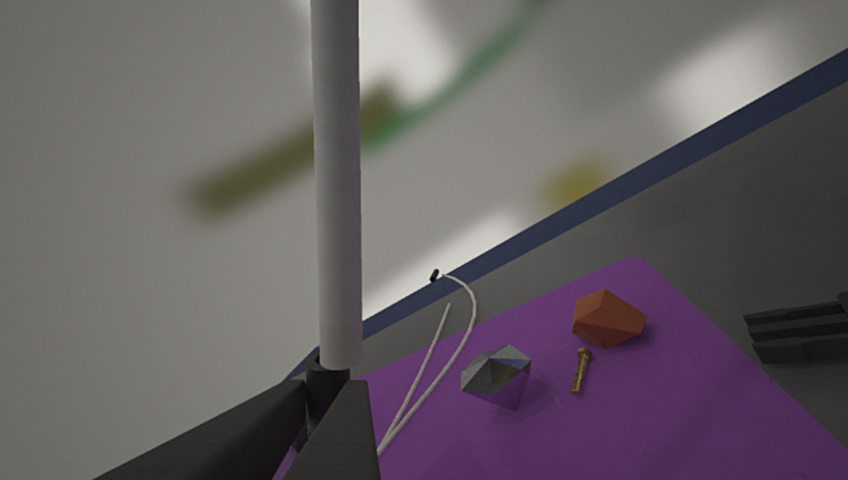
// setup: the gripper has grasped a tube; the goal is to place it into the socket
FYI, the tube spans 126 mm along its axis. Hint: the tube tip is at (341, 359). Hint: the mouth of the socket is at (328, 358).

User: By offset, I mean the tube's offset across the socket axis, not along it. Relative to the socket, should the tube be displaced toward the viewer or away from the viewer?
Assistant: Away from the viewer
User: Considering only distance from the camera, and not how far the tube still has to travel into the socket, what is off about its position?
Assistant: It is too close to the camera
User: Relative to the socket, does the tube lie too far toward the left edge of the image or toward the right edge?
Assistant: It lies too far toward the right edge.
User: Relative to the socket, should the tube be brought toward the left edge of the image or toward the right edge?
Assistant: It should be brought toward the left edge.
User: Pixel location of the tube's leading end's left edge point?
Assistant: (320, 361)
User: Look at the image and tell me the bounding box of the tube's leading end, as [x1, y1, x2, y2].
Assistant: [320, 349, 362, 369]
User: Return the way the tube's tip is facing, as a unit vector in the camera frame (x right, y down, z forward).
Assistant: [-0.01, 0.99, 0.12]
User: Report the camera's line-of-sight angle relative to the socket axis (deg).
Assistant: 64
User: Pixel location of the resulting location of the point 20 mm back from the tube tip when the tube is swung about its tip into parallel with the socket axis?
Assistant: (339, 223)
